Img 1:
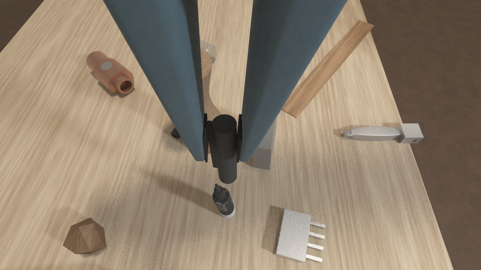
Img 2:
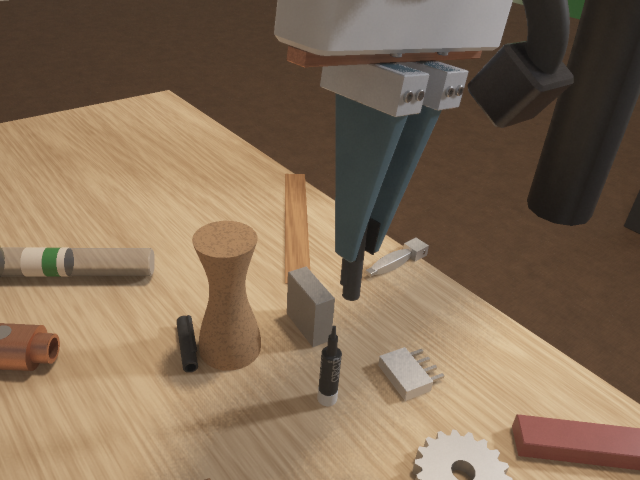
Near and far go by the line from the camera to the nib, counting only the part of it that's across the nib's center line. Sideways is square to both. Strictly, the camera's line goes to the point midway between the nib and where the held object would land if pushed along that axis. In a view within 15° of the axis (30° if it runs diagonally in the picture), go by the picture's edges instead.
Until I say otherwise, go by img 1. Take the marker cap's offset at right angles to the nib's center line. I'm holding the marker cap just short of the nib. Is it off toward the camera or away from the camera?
It's off toward the camera.
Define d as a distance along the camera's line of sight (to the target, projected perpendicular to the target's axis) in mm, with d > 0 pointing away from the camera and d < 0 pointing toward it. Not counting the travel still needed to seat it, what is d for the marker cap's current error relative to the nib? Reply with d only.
-5.0
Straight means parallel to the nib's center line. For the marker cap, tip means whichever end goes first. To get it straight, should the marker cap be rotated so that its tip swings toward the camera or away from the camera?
Away from the camera
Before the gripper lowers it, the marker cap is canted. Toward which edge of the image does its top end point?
Right
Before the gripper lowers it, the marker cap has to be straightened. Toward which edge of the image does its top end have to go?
Left
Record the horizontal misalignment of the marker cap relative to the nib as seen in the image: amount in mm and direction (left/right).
8.1 mm right
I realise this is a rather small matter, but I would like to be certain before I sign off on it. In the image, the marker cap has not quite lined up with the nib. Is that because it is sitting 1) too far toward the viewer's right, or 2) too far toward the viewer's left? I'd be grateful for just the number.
1
